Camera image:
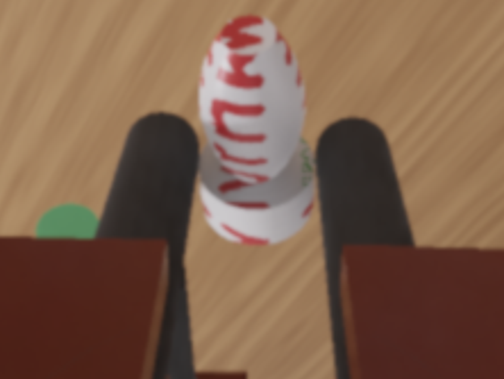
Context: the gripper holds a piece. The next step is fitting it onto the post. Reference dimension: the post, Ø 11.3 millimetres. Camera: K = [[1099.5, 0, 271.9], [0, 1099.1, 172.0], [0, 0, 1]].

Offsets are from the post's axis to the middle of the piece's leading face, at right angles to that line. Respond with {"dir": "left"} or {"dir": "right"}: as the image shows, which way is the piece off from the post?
{"dir": "right"}
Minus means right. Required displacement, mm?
34.4 mm
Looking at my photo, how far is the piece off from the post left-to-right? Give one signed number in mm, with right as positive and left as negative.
+34.4 mm
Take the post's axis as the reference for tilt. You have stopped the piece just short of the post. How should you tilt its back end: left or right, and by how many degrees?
Right, 3°
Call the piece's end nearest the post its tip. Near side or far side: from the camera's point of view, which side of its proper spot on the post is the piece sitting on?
Far side
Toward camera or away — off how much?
2.3 mm away from the camera.
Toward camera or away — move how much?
2.3 mm toward the camera.
